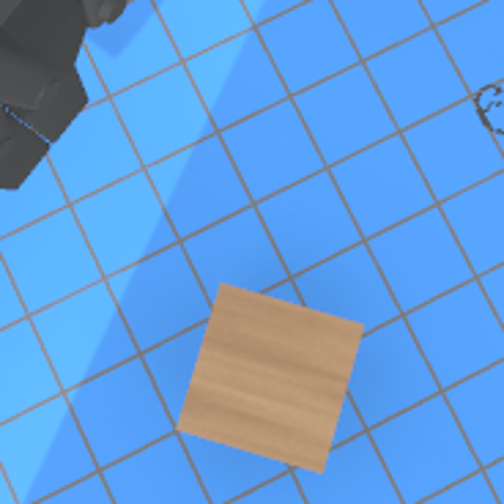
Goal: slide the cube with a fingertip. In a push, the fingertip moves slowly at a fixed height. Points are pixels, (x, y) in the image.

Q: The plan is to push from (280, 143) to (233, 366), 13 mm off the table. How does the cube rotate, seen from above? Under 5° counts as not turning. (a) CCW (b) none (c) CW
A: a
